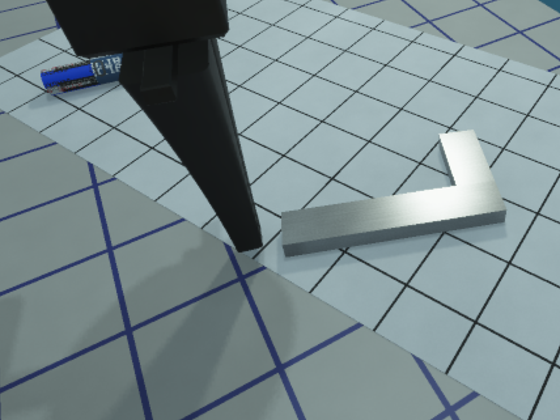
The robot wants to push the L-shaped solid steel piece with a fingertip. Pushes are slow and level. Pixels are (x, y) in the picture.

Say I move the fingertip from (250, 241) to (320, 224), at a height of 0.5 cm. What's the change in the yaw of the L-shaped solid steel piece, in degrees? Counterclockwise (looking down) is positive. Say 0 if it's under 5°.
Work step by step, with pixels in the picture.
In the picture, it goes mostly right.
The center of mass is at (414, 201).
The push's line passes through the center of mass.
Pushing right, through the center of mass, slides it with almost no turn.
Answer: 0
